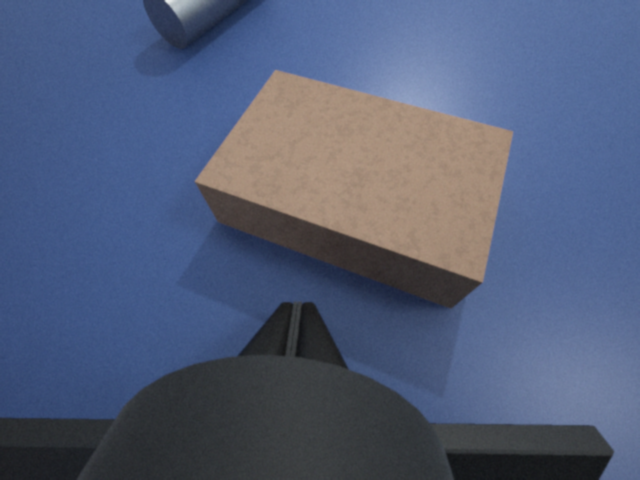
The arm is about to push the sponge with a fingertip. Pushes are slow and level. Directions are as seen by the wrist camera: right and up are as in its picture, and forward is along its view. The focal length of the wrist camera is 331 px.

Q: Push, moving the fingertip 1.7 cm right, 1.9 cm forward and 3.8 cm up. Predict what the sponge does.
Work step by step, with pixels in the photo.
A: The push goes from [298, 316] to [343, 211].
In the photo, it goes mostly up.
The center of mass is at [356, 179].
The push's line passes through the center of mass.
Pushing up, through the center of mass, slides it with almost no turn.
Answer: It slides along with almost no turn.
